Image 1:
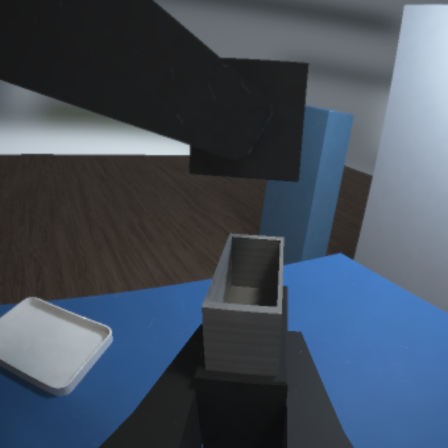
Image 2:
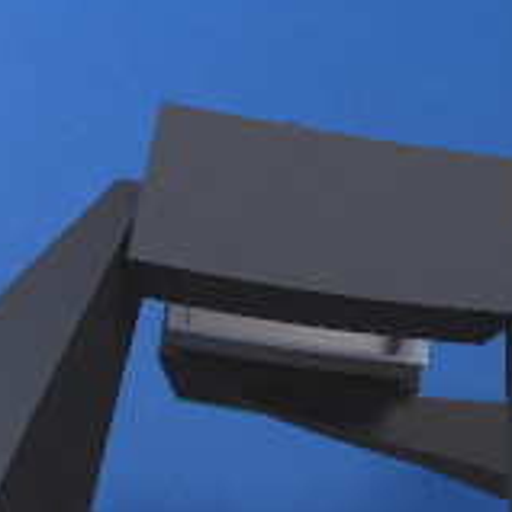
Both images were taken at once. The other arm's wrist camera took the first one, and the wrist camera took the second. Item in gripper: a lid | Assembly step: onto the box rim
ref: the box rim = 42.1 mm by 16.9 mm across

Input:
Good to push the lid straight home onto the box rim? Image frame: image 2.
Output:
Yes. It's lined up and straight, so slide it straight on.
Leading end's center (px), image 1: (254, 156)
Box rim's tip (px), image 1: (250, 265)
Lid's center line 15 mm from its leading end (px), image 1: (258, 93)
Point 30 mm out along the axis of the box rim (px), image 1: (255, 151)
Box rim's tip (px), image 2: (303, 300)
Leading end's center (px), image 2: (320, 258)
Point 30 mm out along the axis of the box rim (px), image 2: (322, 254)
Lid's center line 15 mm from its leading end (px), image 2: (333, 226)
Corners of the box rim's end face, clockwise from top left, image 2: (183, 231), (433, 269), (427, 364), (166, 327)
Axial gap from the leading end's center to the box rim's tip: 28.7 mm
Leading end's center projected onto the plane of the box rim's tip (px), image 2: (302, 302)
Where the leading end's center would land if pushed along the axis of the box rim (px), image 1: (249, 265)
